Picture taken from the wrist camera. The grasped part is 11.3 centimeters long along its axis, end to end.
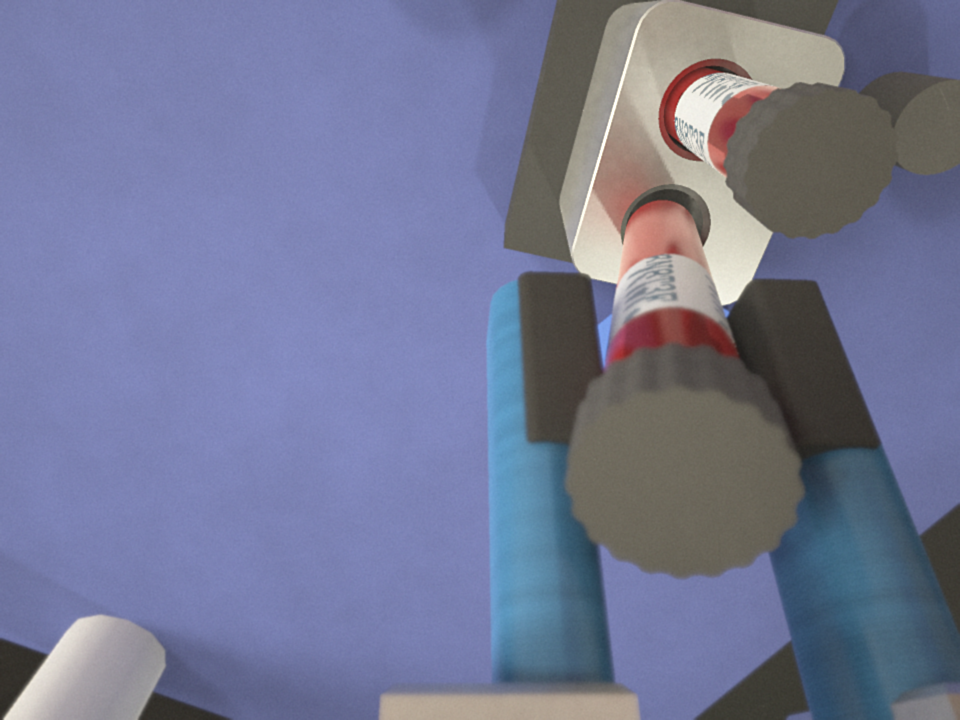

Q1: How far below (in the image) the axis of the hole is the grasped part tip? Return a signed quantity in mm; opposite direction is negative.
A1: 0.9

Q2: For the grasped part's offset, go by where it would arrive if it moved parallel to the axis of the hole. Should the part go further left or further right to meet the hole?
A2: right

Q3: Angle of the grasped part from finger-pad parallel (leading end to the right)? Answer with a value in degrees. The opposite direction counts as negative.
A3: 16

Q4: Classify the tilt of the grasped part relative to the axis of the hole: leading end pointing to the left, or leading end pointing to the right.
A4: Right

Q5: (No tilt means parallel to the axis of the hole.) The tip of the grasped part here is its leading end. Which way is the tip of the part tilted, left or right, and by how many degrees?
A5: Right, 11 degrees

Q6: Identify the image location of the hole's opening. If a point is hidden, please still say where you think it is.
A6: [665, 228]

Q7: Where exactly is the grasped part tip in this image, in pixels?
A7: [660, 234]

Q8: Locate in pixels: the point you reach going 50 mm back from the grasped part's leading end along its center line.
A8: [664, 292]

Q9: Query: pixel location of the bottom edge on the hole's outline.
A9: [660, 264]

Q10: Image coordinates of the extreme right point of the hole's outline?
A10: [704, 229]

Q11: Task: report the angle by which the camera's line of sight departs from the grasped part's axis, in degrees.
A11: 12°

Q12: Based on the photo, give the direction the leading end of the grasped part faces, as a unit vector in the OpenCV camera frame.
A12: [0.24, -0.39, 0.89]

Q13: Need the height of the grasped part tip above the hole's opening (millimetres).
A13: 1.7 mm

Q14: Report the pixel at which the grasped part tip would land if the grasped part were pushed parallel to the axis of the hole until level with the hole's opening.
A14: [658, 232]
